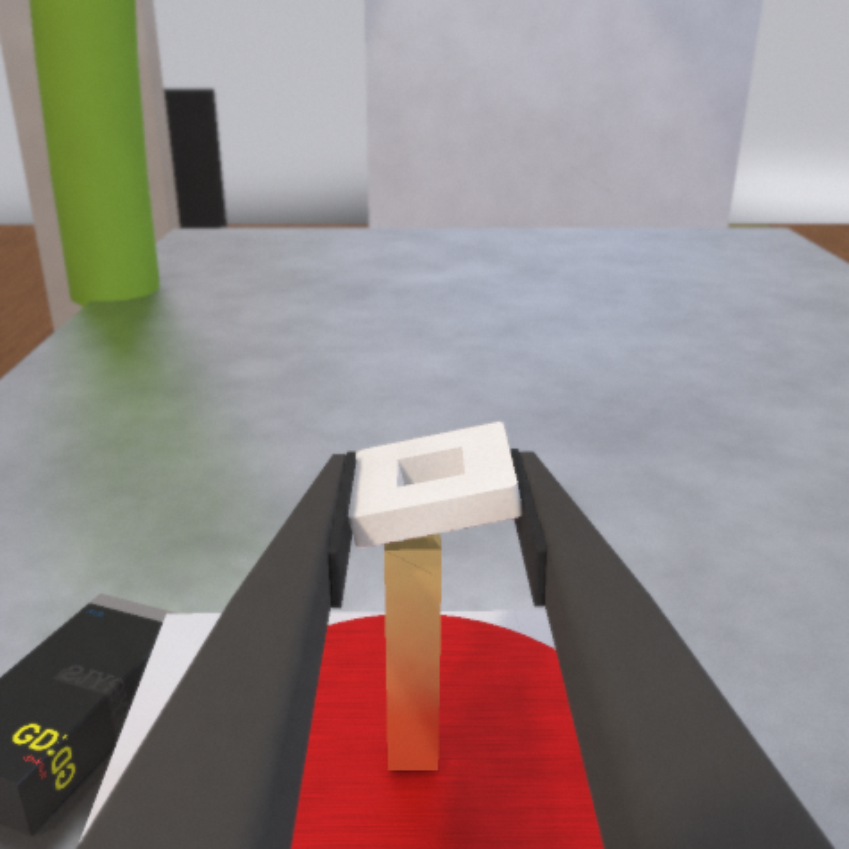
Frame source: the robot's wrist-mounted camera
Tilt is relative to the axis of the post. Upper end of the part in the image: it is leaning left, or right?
left

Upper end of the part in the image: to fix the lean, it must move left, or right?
right

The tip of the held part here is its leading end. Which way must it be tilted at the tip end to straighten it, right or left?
left

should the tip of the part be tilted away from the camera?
yes

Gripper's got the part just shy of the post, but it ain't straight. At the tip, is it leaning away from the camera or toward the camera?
Toward

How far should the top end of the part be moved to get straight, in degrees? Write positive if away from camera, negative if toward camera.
-3°

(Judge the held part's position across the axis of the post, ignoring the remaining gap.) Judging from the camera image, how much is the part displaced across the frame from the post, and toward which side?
4.6 mm toward the right

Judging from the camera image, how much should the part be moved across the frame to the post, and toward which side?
4.6 mm toward the left

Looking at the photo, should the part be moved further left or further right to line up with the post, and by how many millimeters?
Further left, 4.6 mm
